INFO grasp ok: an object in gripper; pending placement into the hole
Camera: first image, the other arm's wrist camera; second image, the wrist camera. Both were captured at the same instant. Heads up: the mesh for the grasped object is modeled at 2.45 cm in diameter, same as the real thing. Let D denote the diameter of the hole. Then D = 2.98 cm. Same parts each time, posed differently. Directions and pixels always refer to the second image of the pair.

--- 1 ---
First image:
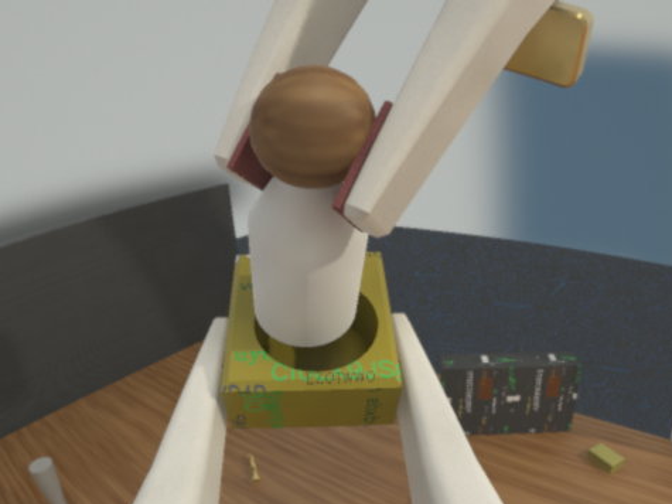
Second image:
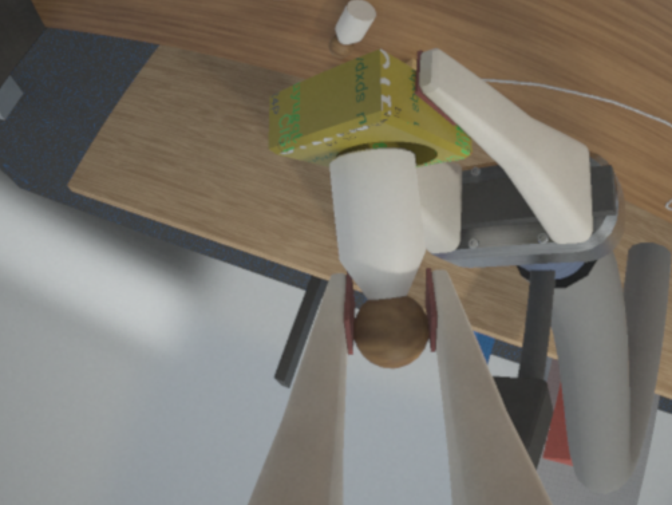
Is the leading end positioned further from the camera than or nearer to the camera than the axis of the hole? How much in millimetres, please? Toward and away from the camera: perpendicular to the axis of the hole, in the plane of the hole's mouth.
1.5 mm nearer
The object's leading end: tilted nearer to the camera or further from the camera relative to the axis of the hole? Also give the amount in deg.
2° nearer
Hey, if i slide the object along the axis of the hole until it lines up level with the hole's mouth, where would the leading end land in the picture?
[371, 155]

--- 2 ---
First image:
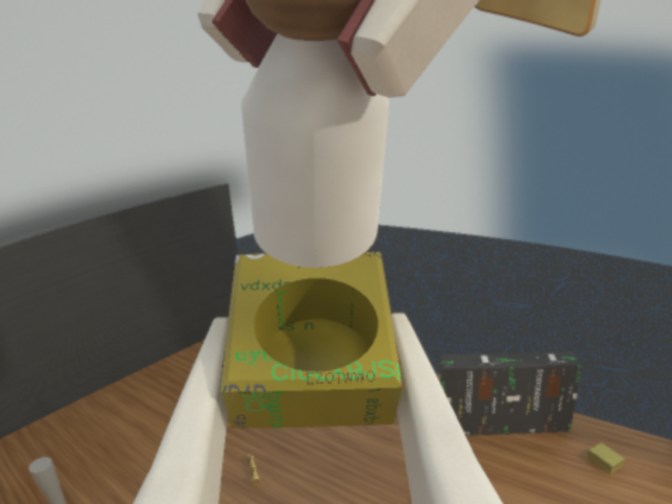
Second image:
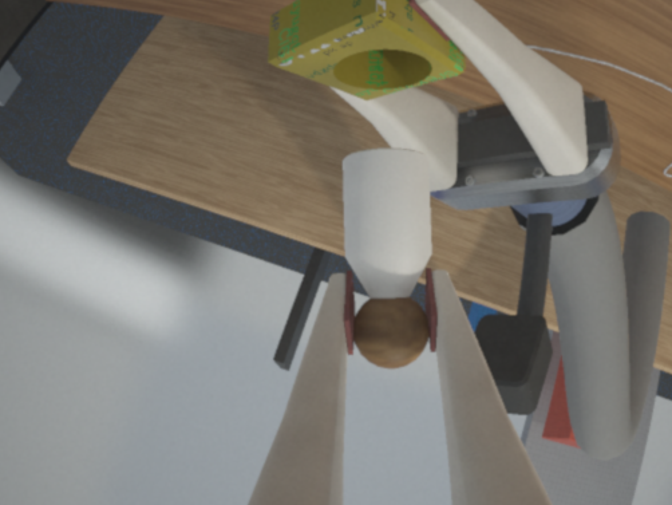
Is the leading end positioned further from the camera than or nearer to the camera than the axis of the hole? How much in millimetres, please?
0.0 mm
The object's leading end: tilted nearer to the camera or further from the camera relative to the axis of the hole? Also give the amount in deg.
0°
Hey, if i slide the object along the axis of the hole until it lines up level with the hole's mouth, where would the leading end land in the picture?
[382, 71]

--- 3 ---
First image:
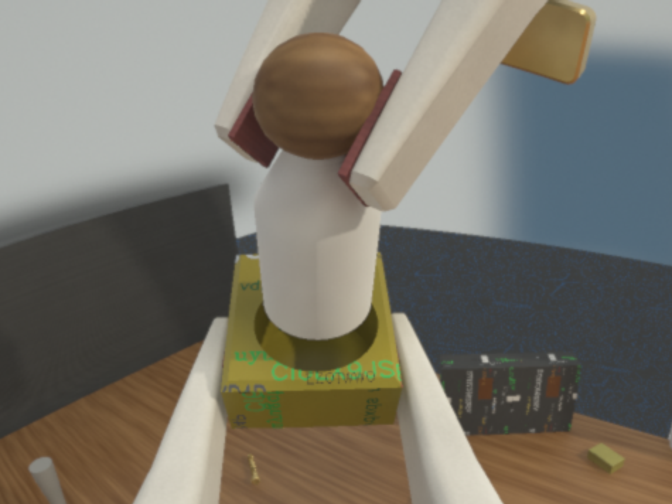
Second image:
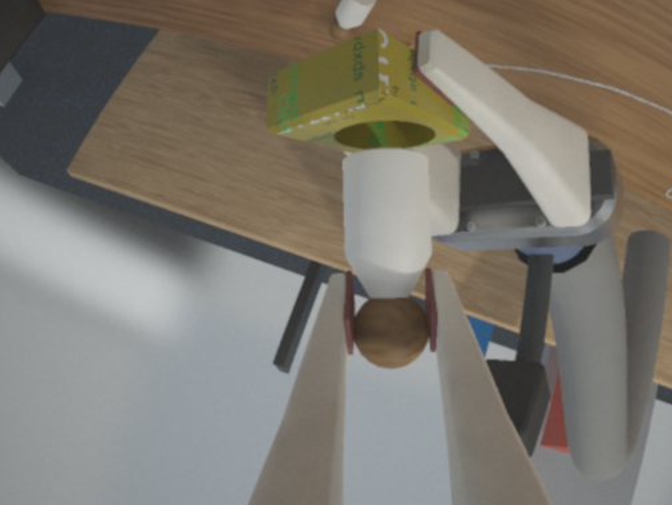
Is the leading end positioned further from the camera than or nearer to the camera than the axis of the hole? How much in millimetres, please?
0.6 mm nearer
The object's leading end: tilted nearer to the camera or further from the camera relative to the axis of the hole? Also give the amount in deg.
0°
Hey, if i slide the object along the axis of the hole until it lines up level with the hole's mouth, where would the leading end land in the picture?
[384, 136]

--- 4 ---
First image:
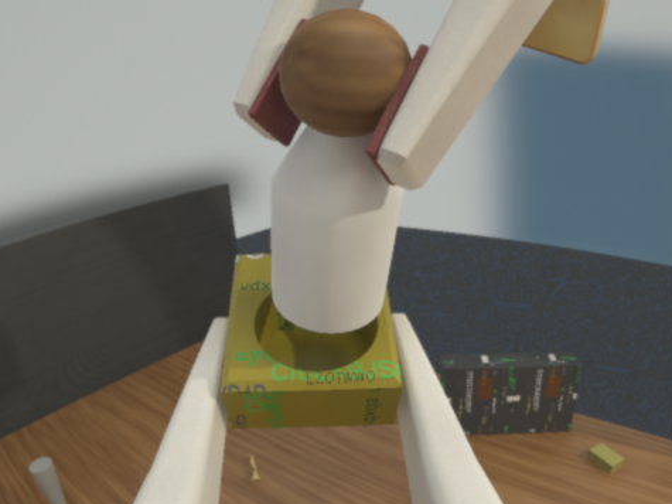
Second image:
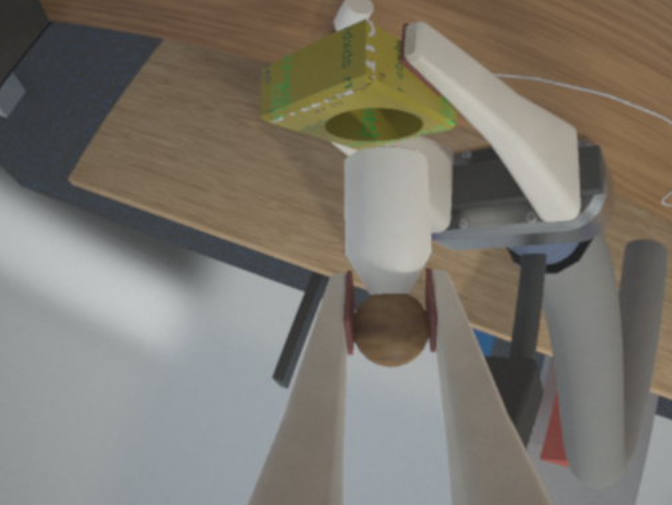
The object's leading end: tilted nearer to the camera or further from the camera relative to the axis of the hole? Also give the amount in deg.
4° further
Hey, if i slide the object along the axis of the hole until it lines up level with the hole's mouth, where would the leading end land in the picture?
[385, 126]

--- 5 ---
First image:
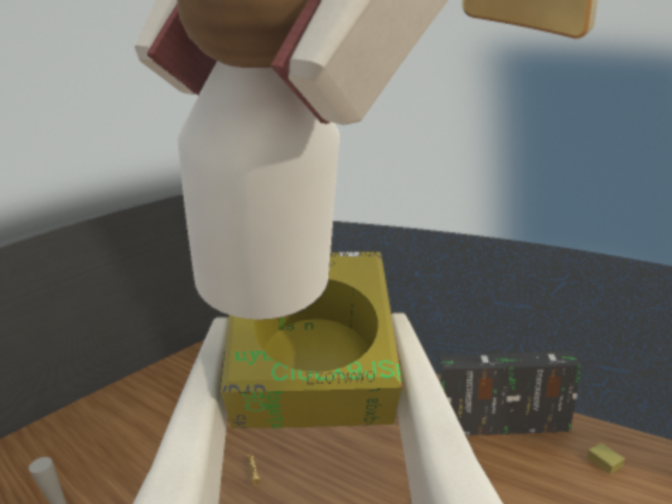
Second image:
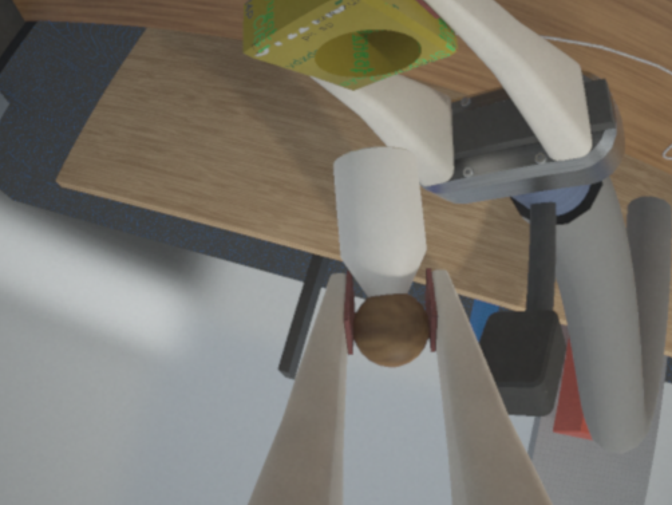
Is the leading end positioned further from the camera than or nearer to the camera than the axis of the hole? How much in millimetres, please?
15.8 mm further
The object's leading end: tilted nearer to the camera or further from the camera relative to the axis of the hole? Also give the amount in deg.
5° further
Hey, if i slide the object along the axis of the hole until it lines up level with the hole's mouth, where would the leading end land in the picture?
[367, 78]
